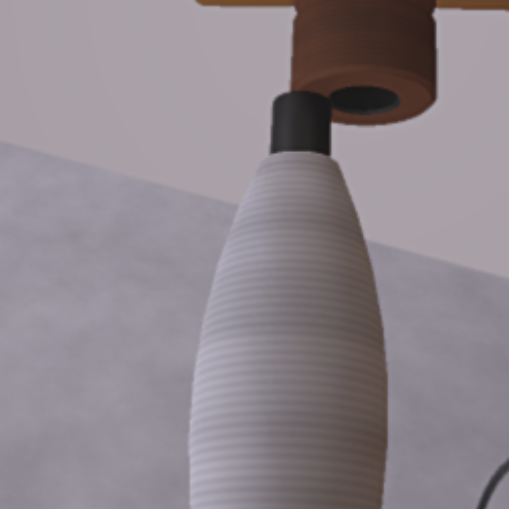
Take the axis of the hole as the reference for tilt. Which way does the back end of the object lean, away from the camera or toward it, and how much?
Toward the camera, 2.4 degrees.
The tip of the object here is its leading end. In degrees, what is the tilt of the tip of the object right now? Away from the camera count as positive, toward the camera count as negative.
+2.4°
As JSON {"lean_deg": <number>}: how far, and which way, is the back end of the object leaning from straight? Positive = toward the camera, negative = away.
{"lean_deg": 2.4}
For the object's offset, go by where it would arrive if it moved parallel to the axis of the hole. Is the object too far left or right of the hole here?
left
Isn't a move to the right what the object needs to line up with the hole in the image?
Yes
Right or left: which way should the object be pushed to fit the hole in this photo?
It should be pushed to the right.
